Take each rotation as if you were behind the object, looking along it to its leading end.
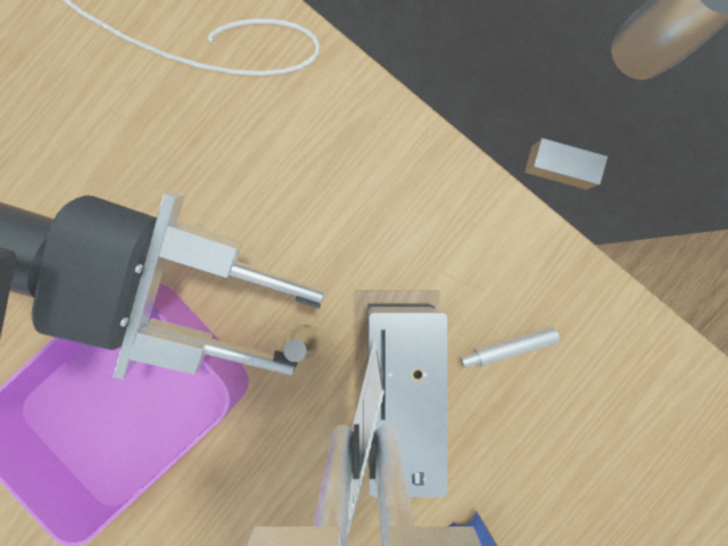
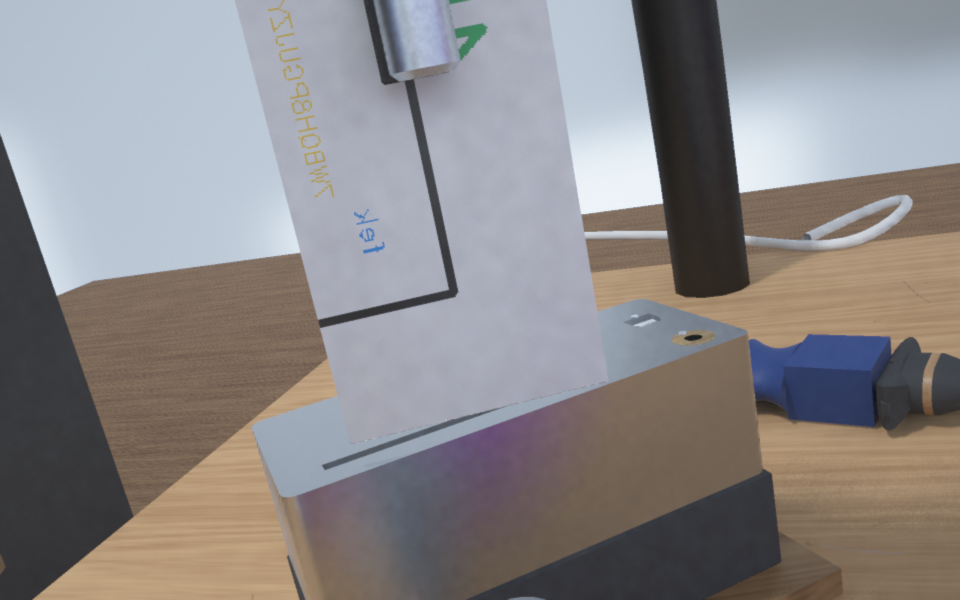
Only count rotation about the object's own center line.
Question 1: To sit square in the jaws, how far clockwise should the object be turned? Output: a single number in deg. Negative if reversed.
-14
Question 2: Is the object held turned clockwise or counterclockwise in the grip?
Clockwise
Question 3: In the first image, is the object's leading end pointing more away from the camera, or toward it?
Away
